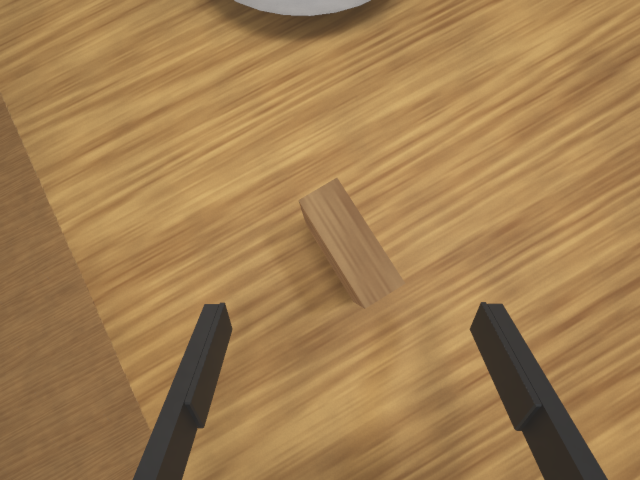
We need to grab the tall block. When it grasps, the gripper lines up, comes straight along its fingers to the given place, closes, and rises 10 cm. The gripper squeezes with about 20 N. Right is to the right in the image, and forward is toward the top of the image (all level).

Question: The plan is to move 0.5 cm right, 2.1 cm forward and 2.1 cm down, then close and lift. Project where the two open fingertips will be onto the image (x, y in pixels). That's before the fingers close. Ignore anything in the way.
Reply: (255, 269) and (462, 268)

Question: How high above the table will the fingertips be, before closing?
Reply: 4.4 cm

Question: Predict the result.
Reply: It's held firmly, and lifts cleanly.

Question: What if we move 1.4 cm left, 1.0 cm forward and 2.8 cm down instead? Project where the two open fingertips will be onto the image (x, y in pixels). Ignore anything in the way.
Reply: (219, 291) and (418, 290)

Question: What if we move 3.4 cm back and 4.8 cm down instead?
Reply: (253, 370) and (438, 370)
